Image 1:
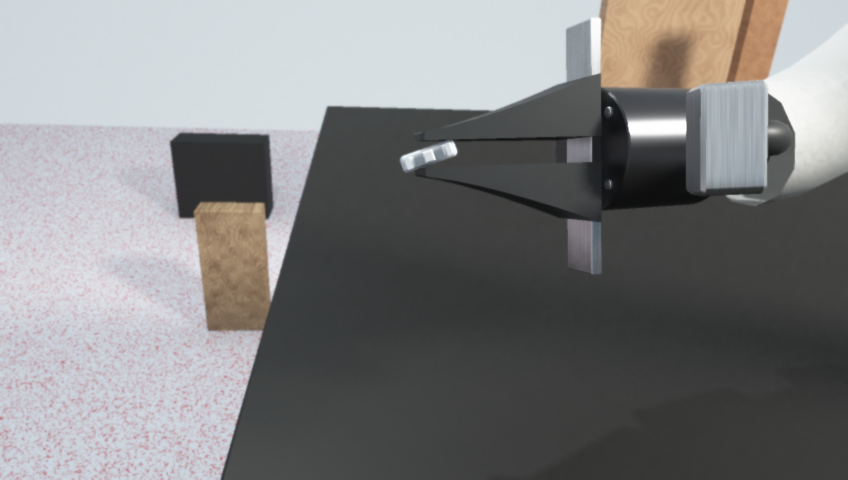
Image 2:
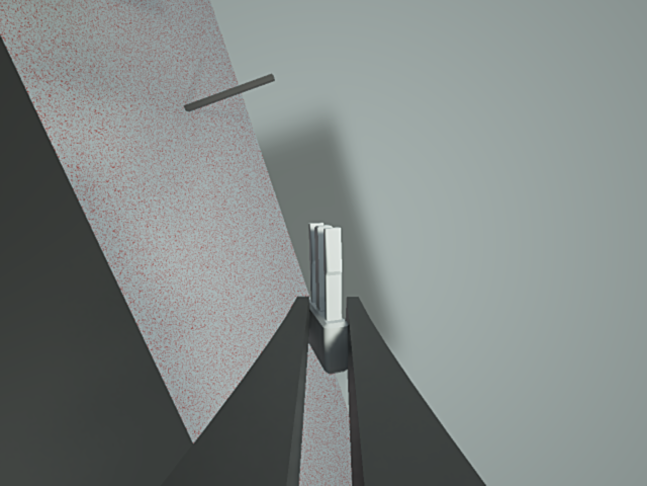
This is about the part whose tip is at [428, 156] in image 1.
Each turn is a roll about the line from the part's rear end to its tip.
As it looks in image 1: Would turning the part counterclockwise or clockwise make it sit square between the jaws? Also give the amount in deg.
clockwise, 17.4 degrees

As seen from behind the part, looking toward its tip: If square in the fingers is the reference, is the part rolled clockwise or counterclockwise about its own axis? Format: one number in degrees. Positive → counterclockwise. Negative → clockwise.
-17.4
